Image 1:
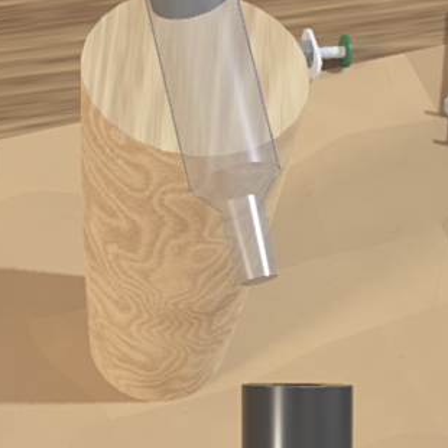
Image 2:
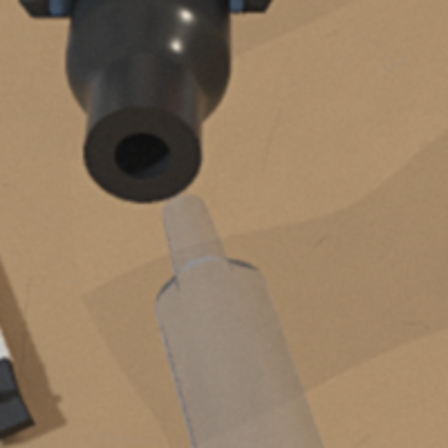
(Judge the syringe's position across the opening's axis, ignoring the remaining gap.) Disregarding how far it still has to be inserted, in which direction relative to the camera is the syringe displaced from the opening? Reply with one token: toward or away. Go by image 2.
toward
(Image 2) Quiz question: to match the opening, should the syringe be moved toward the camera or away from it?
Away from it
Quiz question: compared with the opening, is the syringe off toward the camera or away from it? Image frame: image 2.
Toward it
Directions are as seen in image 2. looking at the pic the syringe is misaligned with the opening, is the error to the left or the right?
to the right
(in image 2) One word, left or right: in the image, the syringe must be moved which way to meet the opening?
left
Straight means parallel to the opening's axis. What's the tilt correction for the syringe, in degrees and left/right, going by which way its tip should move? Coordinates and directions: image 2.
14° right
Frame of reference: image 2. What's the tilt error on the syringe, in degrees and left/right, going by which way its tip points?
14° left
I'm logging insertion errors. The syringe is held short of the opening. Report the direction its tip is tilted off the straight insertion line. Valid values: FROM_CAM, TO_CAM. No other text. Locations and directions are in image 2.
TO_CAM
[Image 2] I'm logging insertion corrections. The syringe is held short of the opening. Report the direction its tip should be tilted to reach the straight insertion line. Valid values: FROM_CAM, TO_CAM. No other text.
FROM_CAM
